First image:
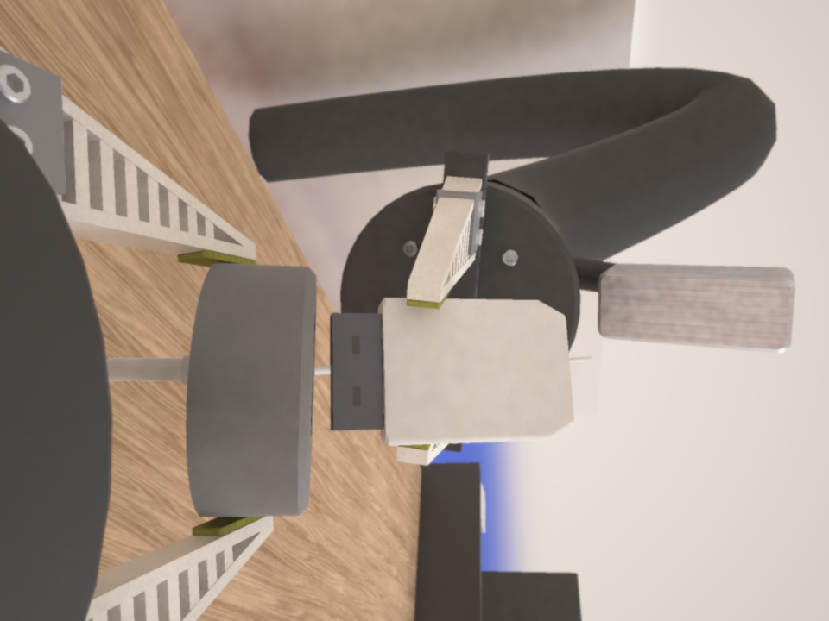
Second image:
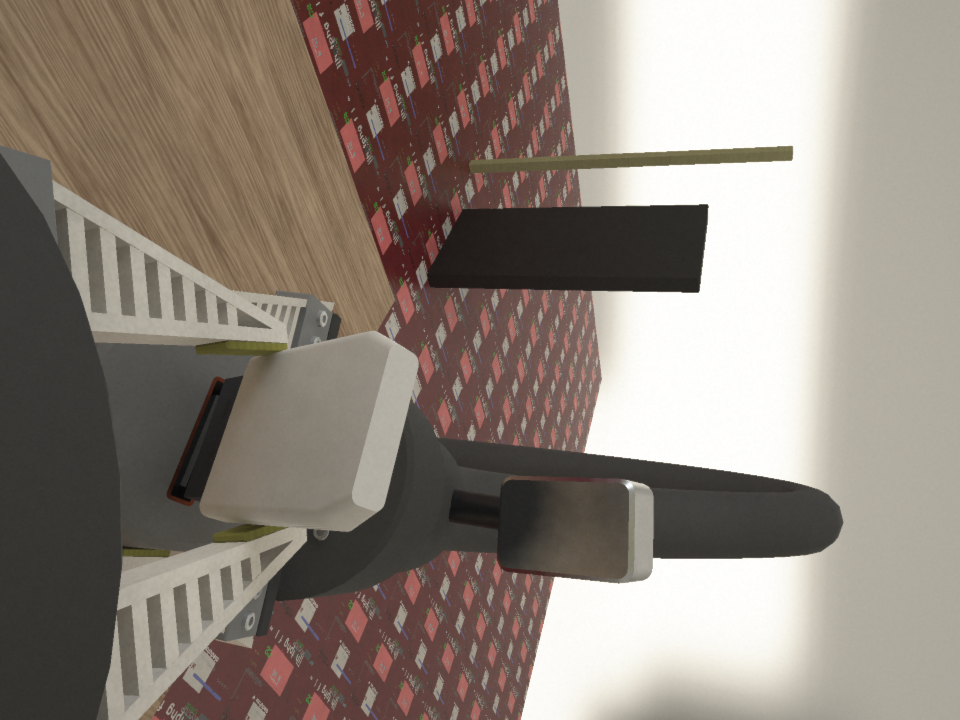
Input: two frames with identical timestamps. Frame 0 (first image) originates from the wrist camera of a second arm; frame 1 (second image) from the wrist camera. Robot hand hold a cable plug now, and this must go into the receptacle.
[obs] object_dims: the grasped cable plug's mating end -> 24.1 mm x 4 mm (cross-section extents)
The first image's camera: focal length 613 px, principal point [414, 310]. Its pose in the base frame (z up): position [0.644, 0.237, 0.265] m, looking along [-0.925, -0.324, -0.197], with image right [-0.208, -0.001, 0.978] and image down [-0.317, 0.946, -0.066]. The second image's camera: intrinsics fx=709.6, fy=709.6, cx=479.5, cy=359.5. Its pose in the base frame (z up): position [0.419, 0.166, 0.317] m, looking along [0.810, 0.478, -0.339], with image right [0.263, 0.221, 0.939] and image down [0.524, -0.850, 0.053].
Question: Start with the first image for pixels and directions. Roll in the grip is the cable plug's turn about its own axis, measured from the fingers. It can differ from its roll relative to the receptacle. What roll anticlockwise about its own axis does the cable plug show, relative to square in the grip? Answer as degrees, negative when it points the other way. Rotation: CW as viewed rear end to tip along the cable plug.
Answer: -26
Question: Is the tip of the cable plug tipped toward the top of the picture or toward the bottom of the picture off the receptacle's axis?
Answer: Down
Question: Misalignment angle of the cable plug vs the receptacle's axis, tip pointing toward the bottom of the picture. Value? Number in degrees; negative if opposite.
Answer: +2
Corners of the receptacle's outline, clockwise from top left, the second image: [216, 379], [234, 389], [189, 502], [169, 494]
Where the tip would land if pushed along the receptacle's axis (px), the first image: [313, 371]
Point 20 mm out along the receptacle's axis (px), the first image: [409, 373]
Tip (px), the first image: [330, 371]
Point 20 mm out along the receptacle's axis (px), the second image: [264, 433]
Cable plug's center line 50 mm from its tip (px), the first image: [554, 369]
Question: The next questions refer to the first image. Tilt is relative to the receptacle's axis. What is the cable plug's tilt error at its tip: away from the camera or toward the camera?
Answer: The tip is off by 4° toward the camera.
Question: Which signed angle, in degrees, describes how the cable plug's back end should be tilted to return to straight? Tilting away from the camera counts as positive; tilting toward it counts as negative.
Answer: -4°
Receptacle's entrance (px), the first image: [313, 371]
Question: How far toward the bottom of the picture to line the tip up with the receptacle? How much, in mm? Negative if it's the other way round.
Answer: +0.2
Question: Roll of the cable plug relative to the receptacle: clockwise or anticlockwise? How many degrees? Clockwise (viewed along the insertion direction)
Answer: Anticlockwise, 4 degrees
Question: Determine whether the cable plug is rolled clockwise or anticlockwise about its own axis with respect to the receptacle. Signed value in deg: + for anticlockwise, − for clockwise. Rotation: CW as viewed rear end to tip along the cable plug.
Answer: +4
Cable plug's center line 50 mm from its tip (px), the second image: [377, 426]
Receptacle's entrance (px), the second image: [203, 439]
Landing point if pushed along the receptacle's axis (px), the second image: [203, 440]
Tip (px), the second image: [213, 439]
